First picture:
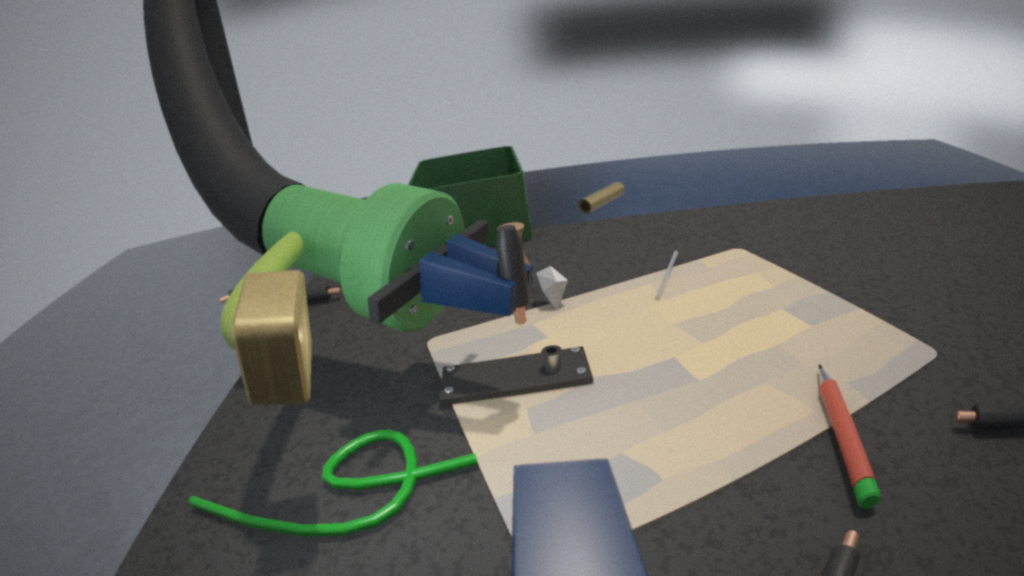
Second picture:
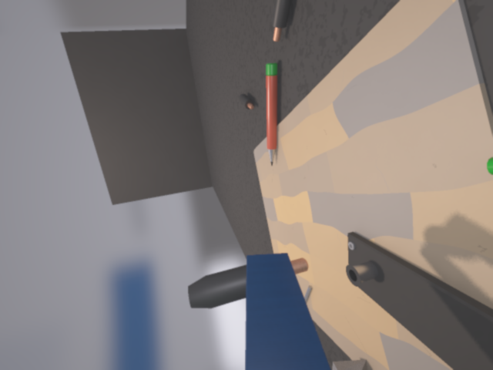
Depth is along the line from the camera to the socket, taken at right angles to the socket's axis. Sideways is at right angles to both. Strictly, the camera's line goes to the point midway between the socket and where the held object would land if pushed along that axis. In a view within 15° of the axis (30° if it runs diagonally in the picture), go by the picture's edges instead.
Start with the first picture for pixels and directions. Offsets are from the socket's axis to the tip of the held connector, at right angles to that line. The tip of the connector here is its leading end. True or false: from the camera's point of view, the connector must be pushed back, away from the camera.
True

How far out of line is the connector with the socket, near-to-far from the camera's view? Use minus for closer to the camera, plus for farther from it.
-25 mm

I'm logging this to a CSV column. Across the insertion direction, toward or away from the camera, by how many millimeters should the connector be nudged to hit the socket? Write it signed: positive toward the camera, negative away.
-25

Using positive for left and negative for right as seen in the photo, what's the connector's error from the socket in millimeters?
+13 mm

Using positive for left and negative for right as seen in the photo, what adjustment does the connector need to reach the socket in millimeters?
-13 mm

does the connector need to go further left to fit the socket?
no
